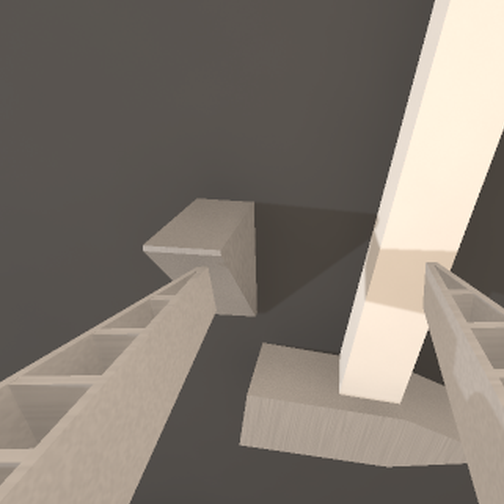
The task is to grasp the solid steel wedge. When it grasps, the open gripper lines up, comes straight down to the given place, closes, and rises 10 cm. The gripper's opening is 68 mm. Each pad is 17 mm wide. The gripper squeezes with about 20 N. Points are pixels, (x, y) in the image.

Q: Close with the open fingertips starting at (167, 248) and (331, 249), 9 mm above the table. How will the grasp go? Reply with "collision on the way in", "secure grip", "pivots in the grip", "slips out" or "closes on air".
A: secure grip
